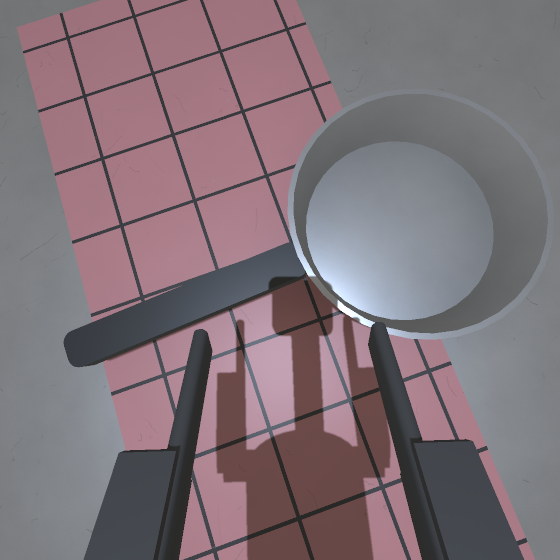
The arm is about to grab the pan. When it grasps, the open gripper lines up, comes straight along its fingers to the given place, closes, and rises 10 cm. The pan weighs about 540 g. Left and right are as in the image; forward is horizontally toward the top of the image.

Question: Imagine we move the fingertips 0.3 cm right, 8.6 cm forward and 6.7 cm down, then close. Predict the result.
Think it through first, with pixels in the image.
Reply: Open fingertips: (244, 195) and (342, 191)
Their height above the table: 4.1 cm
Way in: clear.
The fingers overlap it by 1.1 cm from their tips.
Width at the pads: 0.5 cm
Once gripped, the pads press on it about 15° from head-on.
Weight: about 540 g
Center of mass: (388, 228)
That's more twist than the pads can resist.
Answer: It swings in the fingers, since they grip too far from its center of mass.

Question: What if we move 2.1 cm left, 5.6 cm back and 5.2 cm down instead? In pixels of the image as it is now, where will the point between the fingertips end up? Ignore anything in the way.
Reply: (248, 450)

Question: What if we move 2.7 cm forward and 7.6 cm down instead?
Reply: (289, 292)
